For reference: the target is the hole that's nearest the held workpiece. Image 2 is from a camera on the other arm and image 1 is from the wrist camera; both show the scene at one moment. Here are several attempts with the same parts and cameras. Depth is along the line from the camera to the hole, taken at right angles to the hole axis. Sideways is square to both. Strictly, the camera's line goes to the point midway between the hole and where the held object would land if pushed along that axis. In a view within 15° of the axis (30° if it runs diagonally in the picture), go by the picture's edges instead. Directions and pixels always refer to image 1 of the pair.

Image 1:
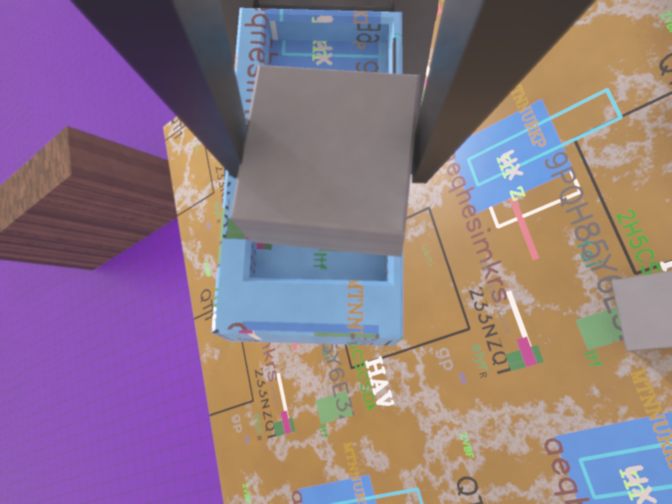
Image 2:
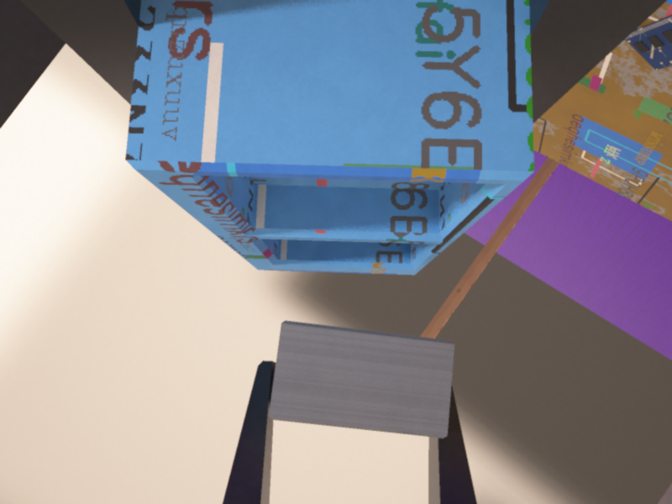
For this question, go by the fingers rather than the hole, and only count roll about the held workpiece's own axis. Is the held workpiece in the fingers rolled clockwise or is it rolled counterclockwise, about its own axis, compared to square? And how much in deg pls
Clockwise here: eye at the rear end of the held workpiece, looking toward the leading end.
Clockwise, 5.6 degrees
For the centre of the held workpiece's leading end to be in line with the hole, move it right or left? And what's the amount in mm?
Left, 6 mm
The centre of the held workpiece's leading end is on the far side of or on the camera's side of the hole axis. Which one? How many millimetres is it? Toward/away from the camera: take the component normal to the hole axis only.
Far side, 3 mm
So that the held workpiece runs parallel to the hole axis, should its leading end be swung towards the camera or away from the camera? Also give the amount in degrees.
Away, 0.3 degrees

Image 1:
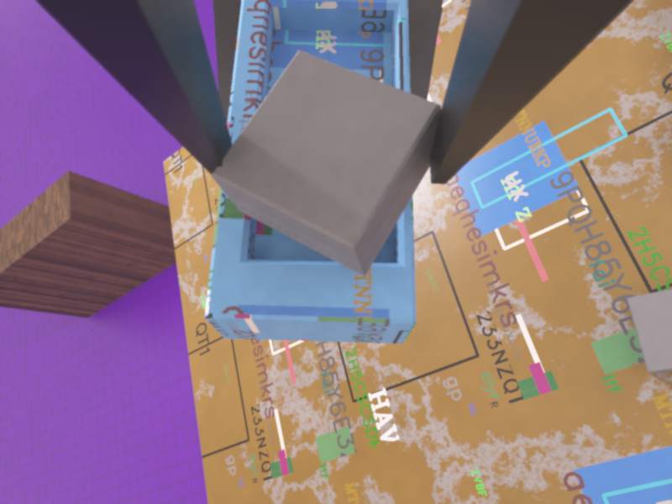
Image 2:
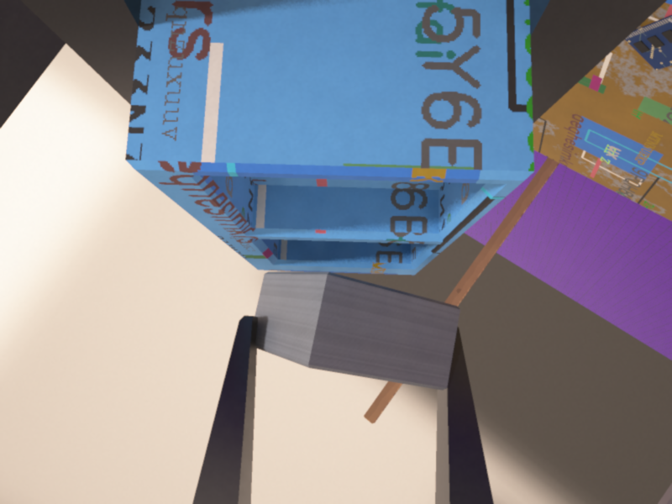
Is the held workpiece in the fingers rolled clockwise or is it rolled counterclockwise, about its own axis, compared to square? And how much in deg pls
Clockwise, 29.6 degrees
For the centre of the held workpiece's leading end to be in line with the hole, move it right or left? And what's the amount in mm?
Left, 5 mm
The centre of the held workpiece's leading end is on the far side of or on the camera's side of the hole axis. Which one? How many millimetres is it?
Camera's side, 2 mm
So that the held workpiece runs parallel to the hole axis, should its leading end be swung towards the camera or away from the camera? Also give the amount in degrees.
Towards, 0.3 degrees

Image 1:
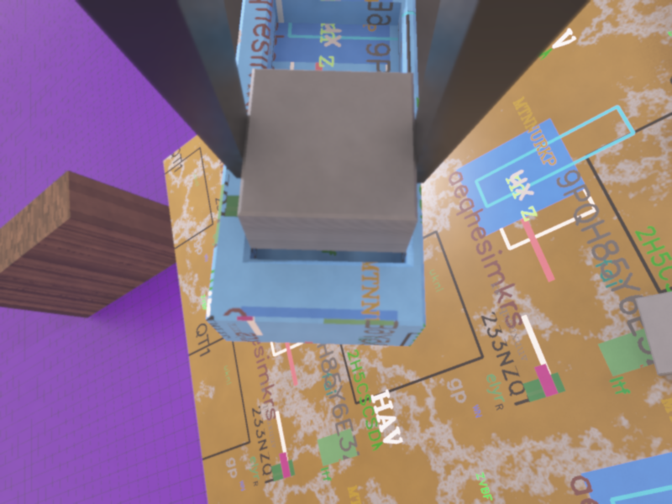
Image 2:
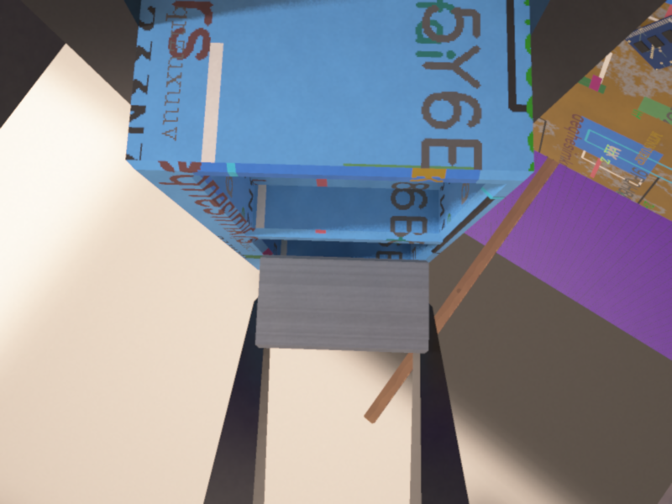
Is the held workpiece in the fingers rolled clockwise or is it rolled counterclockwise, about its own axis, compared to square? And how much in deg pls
0.0 degrees
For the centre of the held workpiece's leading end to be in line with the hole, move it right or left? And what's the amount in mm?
0 mm
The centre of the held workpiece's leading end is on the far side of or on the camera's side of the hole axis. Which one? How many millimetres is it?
0 mm
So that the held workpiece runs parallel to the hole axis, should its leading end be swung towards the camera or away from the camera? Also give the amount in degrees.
0.0 degrees

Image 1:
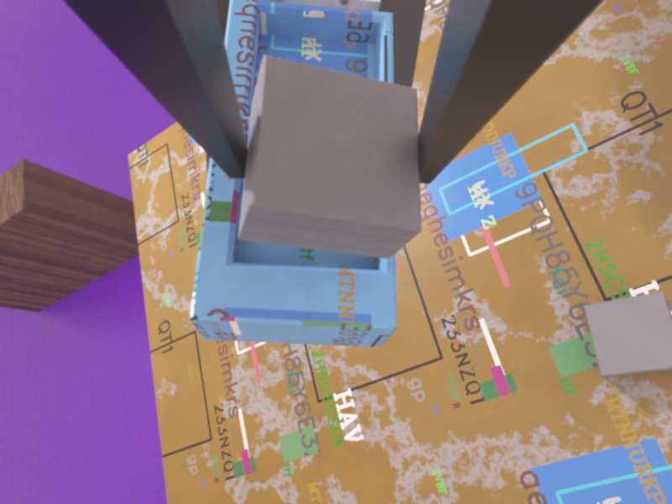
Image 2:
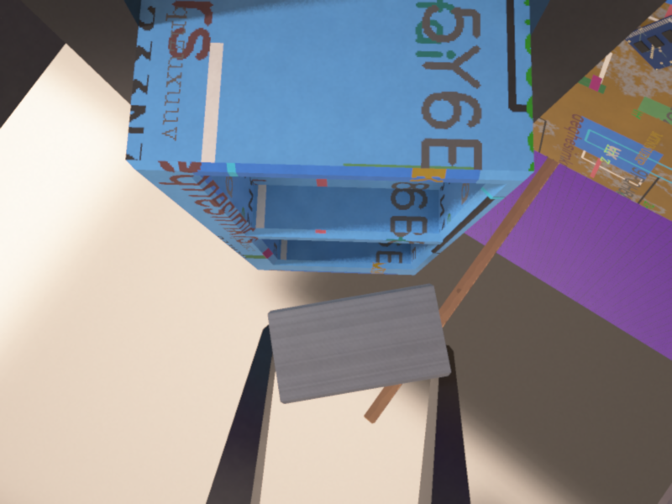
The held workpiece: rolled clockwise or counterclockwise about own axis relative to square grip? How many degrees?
0.0 degrees
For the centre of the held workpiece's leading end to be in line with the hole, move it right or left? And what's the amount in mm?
Left, 2 mm
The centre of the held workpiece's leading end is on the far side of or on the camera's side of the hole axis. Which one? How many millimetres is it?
Camera's side, 2 mm

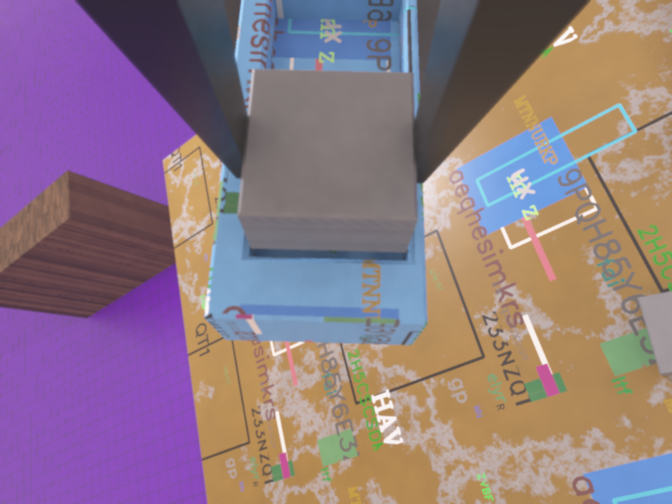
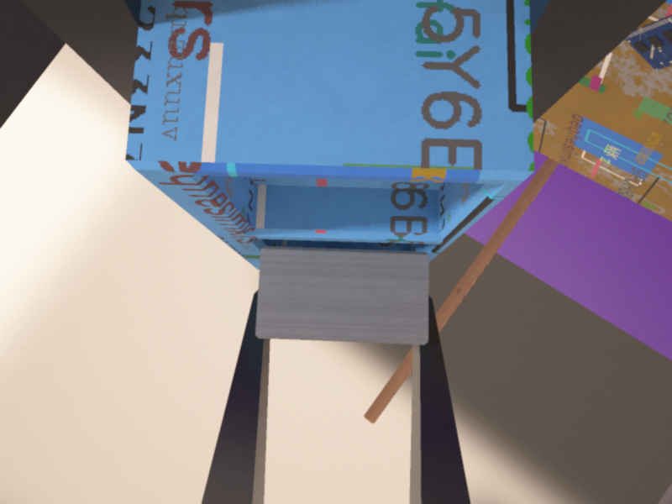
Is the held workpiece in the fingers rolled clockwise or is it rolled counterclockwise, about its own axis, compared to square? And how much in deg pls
0.0 degrees
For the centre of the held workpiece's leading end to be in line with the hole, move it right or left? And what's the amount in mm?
0 mm
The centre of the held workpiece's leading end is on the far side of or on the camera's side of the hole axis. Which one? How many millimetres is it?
0 mm
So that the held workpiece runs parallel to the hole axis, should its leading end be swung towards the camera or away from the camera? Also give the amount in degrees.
Away, 0.1 degrees

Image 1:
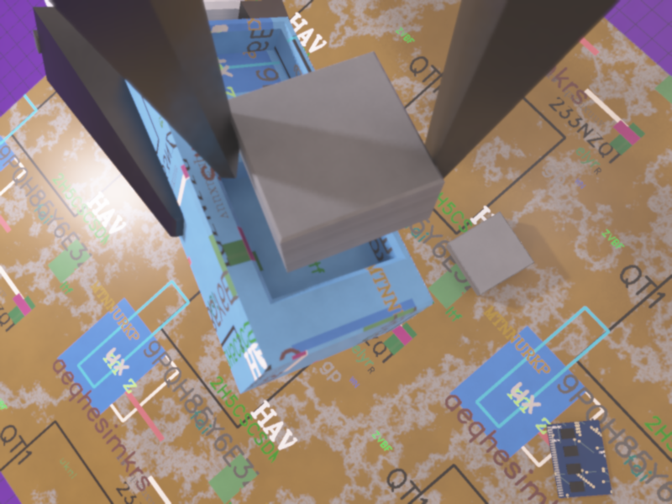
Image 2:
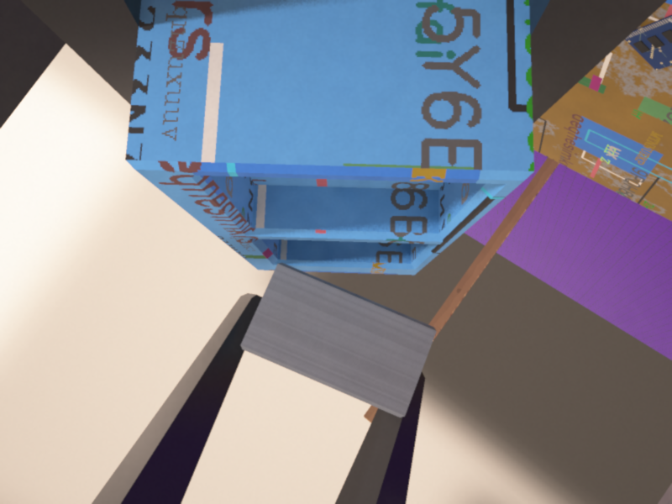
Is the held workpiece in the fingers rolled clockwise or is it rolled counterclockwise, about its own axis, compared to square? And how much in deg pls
Counterclockwise, 23.9 degrees
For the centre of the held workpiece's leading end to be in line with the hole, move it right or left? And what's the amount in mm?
0 mm
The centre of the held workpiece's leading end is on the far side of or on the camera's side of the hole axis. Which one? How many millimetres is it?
Far side, 3 mm
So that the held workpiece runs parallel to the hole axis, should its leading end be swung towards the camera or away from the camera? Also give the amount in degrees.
Towards, 14.9 degrees
